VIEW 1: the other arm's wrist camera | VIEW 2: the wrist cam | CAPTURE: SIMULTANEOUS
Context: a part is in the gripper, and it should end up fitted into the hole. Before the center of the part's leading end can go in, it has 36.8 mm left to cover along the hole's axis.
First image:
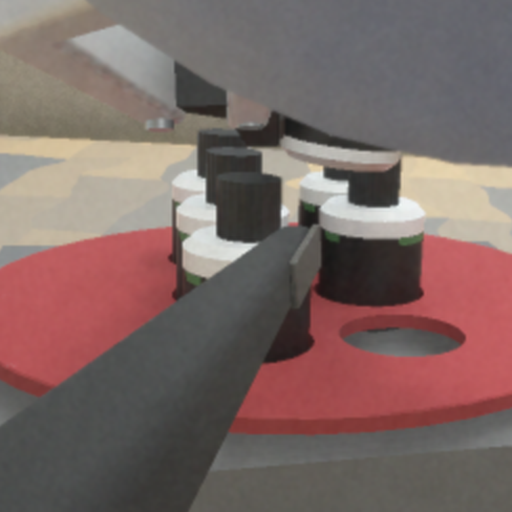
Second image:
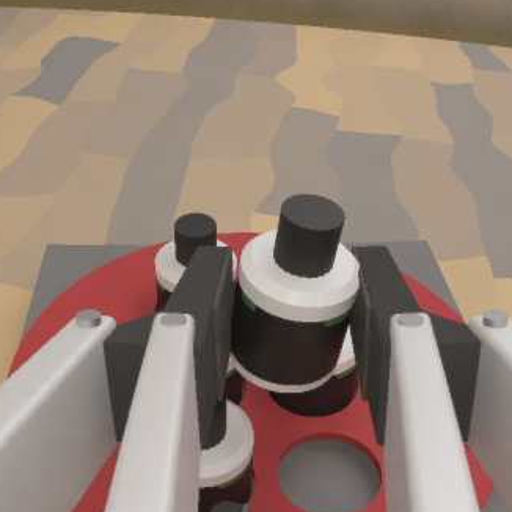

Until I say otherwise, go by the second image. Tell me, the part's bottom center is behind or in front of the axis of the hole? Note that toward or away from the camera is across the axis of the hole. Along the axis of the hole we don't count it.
behind
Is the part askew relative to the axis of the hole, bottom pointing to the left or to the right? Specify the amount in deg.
left, 5.1°
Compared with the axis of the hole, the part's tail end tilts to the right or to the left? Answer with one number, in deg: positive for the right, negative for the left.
5.1
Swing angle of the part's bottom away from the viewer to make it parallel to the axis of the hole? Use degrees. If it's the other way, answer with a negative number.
0.9
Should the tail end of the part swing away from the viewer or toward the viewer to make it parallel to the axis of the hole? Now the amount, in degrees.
toward, 0.9°
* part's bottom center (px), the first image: (338,161)
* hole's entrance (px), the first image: (402,334)
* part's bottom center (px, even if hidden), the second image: (281,356)
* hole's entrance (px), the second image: (329,473)
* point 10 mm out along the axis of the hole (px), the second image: (333,452)
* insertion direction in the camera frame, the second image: [-0.07, 0.88, 0.47]
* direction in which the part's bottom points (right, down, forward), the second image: [-0.16, 0.87, 0.46]
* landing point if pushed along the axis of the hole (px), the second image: (273,446)
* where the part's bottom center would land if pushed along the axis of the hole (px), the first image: (332,321)
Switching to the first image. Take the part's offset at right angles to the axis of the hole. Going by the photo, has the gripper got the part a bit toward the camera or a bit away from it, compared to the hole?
A bit away from the camera, 6.7 mm.
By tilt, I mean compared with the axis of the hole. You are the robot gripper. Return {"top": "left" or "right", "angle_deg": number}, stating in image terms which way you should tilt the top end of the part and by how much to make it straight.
{"top": "left", "angle_deg": 5.1}
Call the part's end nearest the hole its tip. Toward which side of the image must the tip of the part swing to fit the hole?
Right
